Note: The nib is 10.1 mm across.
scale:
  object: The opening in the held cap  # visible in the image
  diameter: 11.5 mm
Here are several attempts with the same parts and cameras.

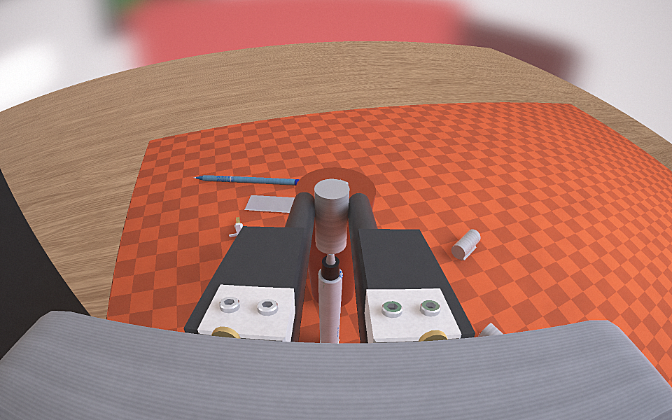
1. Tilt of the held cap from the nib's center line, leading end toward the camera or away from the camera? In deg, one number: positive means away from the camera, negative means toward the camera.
0
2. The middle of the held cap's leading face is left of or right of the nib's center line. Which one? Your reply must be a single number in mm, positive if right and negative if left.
0.0

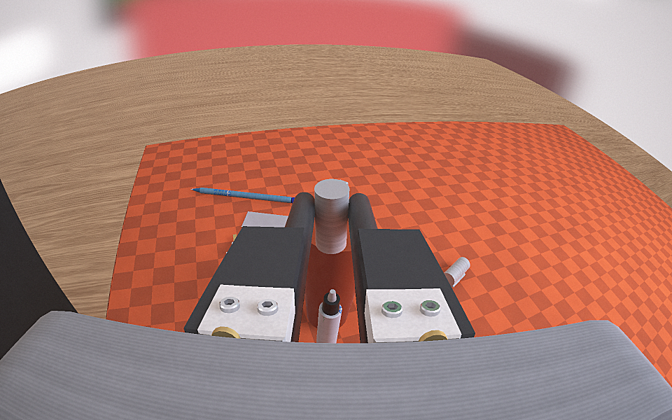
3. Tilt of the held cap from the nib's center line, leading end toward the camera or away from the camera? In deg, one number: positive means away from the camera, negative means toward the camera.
+1
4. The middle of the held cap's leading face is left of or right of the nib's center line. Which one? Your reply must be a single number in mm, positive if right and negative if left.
-3.7

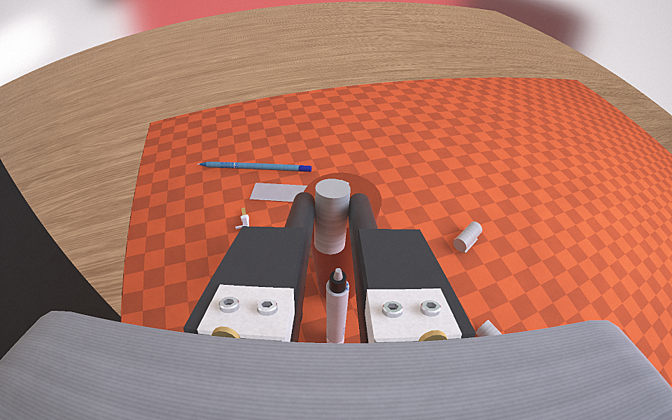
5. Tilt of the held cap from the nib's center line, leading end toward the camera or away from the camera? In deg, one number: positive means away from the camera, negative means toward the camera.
-8
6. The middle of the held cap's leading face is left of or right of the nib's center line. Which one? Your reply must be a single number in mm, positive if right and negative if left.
-4.8

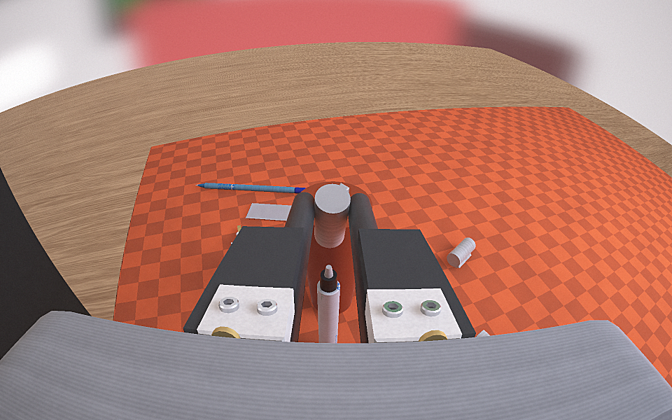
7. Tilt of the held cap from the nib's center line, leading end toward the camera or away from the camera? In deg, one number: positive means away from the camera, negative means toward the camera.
+19
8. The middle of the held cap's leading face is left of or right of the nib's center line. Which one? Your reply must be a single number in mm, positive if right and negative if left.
+0.1

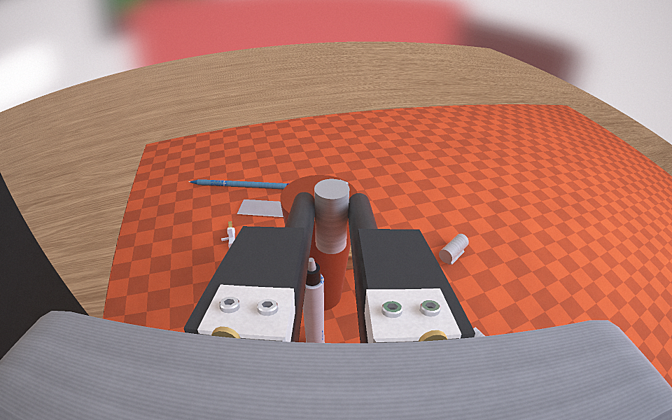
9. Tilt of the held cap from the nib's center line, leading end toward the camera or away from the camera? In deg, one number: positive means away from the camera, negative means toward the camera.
0
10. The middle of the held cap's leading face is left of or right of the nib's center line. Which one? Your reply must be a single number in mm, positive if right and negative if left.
+10.1

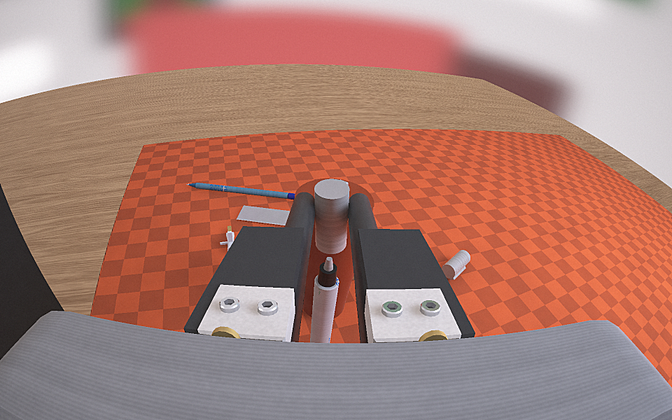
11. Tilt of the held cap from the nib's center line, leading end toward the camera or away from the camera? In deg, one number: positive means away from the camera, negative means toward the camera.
+4
